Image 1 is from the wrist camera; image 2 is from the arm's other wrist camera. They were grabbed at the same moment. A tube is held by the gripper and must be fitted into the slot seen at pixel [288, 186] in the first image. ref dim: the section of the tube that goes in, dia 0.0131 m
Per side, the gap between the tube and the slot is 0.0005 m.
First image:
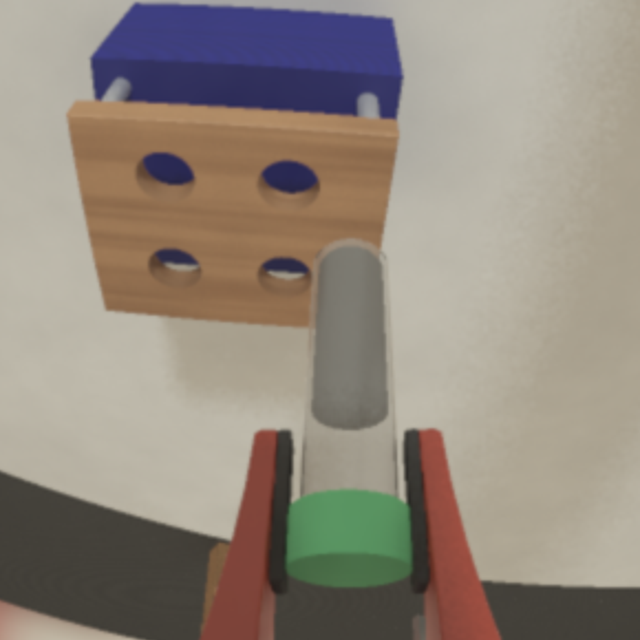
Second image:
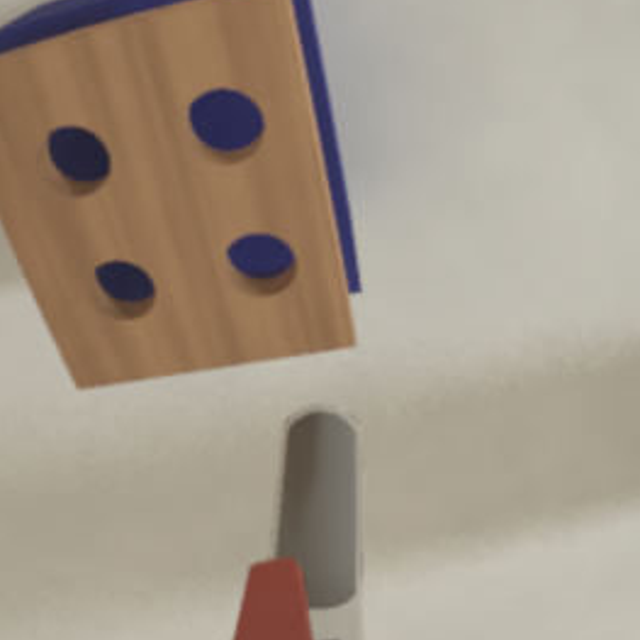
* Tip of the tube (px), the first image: [350, 263]
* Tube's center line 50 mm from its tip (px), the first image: [349, 541]
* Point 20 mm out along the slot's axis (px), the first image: [281, 245]
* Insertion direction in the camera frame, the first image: [-0.01, -0.60, 0.80]
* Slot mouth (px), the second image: [259, 265]
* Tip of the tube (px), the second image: [321, 431]
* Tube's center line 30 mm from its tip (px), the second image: [314, 588]
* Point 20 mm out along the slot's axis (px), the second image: [254, 327]
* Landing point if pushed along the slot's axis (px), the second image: [317, 313]
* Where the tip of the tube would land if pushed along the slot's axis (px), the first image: [349, 157]
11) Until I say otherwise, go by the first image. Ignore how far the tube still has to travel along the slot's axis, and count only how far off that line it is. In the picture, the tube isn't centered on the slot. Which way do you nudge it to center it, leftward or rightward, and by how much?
Leftward, 13 mm
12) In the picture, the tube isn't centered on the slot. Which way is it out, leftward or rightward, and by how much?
Rightward, 13 mm
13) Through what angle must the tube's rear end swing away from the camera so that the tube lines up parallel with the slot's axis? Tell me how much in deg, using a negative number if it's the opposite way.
-3.1
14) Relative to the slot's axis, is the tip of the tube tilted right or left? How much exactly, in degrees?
Right, 0.5 deg
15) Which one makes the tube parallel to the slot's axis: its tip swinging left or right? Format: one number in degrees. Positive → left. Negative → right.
0.5
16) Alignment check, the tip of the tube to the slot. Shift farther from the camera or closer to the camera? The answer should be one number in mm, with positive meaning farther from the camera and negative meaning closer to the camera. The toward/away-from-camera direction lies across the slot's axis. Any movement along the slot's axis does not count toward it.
9
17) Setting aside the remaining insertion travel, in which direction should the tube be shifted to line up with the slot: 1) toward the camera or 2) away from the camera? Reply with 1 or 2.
2
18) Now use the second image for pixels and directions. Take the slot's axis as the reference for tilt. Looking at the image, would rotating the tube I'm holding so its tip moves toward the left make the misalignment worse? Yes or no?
No
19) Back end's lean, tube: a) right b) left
b
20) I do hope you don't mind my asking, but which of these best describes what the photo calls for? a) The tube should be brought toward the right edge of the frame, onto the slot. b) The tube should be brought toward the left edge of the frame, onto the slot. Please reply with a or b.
b
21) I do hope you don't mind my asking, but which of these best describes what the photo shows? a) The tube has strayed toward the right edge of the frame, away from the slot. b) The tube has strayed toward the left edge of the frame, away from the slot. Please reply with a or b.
a
